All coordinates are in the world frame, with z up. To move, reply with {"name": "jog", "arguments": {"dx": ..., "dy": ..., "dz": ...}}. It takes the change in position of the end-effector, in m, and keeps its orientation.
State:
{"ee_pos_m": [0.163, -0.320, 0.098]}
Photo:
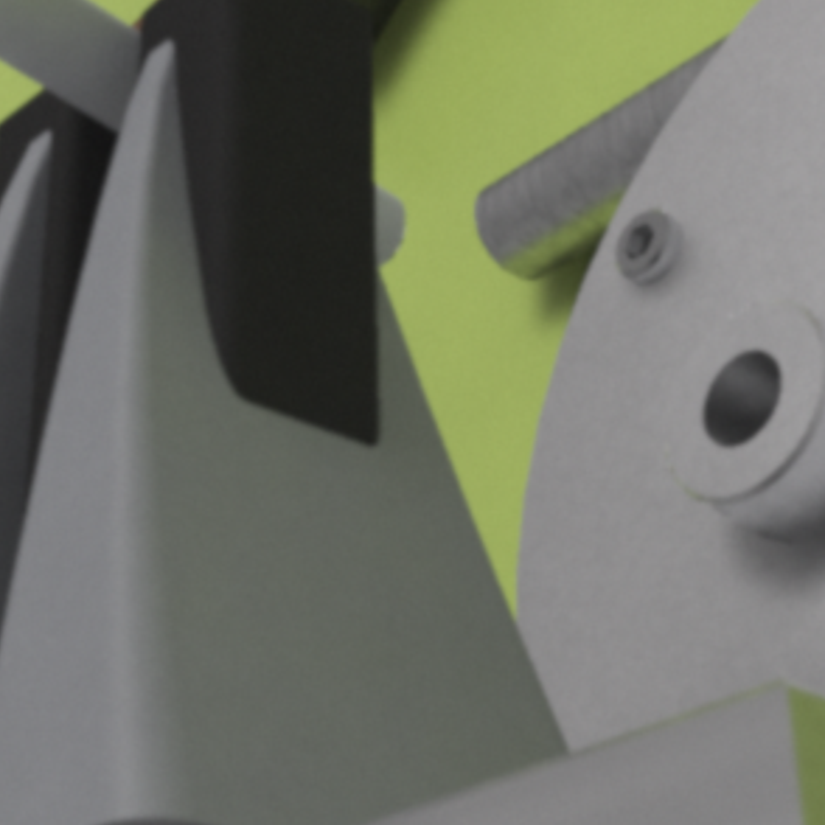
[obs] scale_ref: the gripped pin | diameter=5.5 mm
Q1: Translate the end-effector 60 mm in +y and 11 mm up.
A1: {"name": "jog", "arguments": {"dx": 0.000, "dy": 0.060, "dz": 0.011}}
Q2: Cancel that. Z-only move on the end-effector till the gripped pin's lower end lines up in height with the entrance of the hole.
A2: {"name": "jog", "arguments": {"dx": 0.000, "dy": 0.000, "dz": -0.029}}
